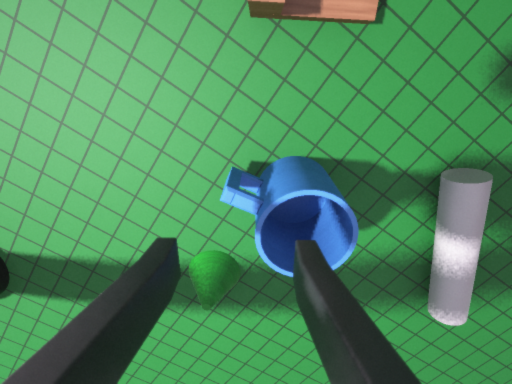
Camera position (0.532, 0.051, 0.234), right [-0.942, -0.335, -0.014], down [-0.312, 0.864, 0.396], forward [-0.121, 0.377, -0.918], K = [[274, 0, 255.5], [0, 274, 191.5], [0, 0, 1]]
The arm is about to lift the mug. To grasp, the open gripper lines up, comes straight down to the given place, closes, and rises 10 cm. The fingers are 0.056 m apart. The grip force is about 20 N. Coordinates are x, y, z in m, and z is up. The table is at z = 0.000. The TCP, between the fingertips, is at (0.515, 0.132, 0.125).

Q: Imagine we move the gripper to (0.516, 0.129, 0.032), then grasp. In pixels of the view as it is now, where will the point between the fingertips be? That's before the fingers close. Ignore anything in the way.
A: (246, 182)

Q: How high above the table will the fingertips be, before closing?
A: 0.032 m

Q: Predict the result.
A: A finger hits the mug on the way in.

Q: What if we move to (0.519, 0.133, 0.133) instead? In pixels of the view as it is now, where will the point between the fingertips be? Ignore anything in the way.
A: (227, 268)

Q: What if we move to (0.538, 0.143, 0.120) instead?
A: (188, 257)

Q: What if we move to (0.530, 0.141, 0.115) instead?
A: (205, 251)

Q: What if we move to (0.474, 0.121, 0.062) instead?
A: (304, 207)

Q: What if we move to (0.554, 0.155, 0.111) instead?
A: (158, 255)

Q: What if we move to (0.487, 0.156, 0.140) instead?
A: (274, 332)

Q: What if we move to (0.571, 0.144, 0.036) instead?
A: (172, 179)

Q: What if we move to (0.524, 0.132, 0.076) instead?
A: (228, 207)
